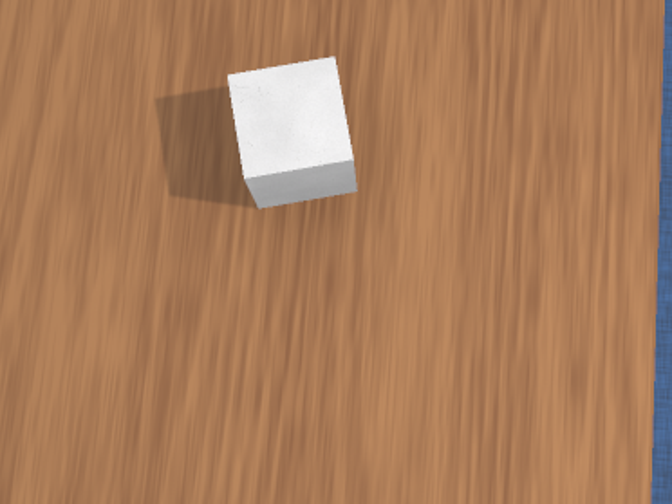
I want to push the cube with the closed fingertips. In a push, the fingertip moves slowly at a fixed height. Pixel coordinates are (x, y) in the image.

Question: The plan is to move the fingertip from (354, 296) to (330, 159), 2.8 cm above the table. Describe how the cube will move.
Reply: It slides, and turns counterclockwise by about 15° (seen from above).
